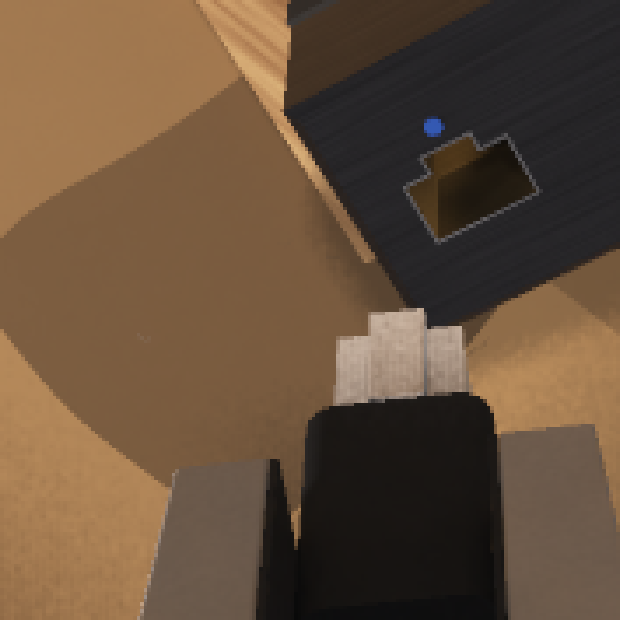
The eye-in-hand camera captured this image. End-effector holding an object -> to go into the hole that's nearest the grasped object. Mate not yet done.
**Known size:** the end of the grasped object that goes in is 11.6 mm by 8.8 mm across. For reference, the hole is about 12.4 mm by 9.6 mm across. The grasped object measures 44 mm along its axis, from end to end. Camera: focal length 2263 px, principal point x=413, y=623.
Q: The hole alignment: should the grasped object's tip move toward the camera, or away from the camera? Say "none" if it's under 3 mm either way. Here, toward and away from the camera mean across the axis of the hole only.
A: Away
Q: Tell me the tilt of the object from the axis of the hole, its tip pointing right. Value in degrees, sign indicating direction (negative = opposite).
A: 0.0
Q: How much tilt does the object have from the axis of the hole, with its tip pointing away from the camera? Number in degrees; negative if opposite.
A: 0.0
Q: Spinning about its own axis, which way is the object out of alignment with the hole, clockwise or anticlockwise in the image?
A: It's out clockwise.
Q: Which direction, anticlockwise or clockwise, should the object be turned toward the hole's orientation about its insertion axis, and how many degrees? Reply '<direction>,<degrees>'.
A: anticlockwise,21.8
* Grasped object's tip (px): x=404, y=361
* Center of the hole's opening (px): x=471, y=189
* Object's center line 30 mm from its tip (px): x=403, y=549
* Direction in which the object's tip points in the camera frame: [0.00, -0.61, 0.79]
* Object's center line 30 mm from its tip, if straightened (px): x=403, y=549
